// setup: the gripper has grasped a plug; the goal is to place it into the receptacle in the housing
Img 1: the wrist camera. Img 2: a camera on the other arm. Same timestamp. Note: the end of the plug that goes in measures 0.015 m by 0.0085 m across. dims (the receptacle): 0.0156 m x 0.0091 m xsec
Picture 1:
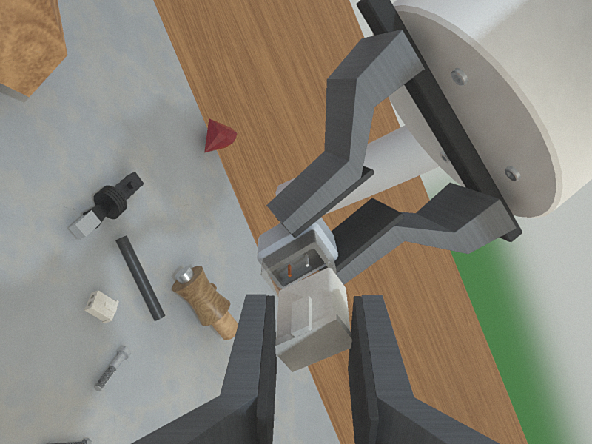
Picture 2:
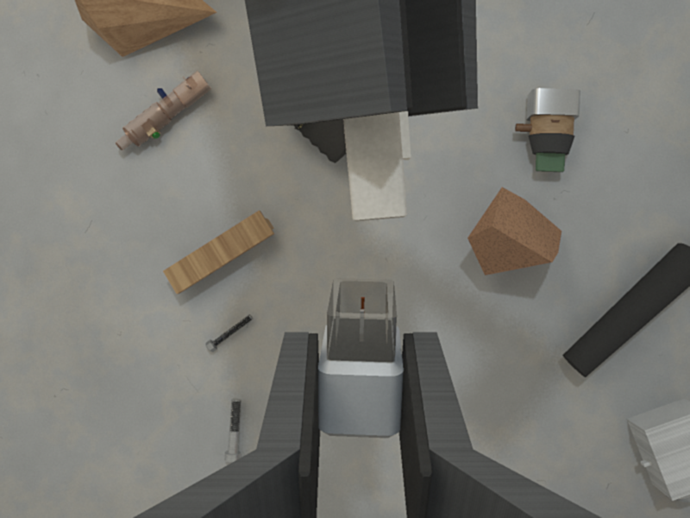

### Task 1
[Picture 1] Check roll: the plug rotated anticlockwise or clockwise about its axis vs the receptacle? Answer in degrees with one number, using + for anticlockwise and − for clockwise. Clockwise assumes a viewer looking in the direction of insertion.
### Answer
-1
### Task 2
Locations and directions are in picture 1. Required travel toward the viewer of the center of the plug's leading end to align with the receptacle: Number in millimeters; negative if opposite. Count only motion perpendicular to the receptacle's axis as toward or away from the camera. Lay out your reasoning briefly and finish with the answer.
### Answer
Picture 1: leading end at (312, 289), receptacle at (298, 273)
Picture 2: leading end at (379, 213), receptacle at (362, 296)
Let g be the gap along the axis, d the offset away from picture 1's camera, and s the offset to the right in picture 1
s ≈ 3.1 mm
In picture 1 it looks 4.4 mm out along the axis: 0.49 g + 0.87 d - 0.02 s = 4.4
In picture 2 it looks 13.8 mm out along the axis: 0.93 g + 0.18 d - 0.33 s = 13.8
Solving: g = 16.8 mm, d = -4.3 mm
=> -4.3
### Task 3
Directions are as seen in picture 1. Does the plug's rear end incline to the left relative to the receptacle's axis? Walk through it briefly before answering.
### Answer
Leading end at (312, 289)
10 mm back along its center line: (312, 318)
If it were straight, that would be at (314, 312)
The difference has a component of 2.5 px to the left
At about 4.33 px/mm, that's 2.5 / 4.33 = 0.6 mm
Its rear end leans asin(0.6 / 10) = 3° that way, so its leading end points to the right
=> Yes
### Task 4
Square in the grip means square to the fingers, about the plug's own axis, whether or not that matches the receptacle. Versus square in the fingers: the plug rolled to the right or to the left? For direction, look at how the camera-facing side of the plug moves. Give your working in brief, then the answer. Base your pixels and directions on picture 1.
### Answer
Across its leading end, its midline runs from (286, 301) to (338, 277)
Square in the fingers, that would run from (282, 289) to (342, 290)
So it's rolled about 32° to the left
=> Left
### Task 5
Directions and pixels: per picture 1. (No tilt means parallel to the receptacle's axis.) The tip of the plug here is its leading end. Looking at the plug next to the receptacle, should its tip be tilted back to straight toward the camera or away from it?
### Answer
Its tip should be tilted back away from the camera.
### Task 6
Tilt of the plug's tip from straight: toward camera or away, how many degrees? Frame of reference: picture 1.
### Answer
Toward, 9°
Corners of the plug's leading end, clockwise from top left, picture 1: (277, 290), (330, 265), (347, 289), (295, 312)
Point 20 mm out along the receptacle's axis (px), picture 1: (301, 313)
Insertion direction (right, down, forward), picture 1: [-0.03, -0.40, 0.91]
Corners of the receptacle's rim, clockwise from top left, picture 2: (340, 280), (386, 282), (388, 314), (335, 312)
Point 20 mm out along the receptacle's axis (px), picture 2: (365, 189)
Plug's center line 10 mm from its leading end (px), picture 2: (374, 153)
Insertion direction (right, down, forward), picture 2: [-0.01, 0.95, 0.32]
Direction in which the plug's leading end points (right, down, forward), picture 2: [0.09, 0.98, 0.19]
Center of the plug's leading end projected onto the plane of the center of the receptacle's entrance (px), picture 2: (376, 307)
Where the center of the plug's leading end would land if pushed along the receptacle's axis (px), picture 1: (308, 258)
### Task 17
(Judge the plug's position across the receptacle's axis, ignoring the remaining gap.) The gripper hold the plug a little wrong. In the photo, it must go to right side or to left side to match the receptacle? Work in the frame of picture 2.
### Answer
Left side
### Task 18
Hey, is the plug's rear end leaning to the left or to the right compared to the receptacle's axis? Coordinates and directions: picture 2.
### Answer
Left
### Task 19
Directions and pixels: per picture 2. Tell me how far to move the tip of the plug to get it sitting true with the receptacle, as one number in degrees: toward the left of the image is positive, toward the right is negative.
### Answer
6°
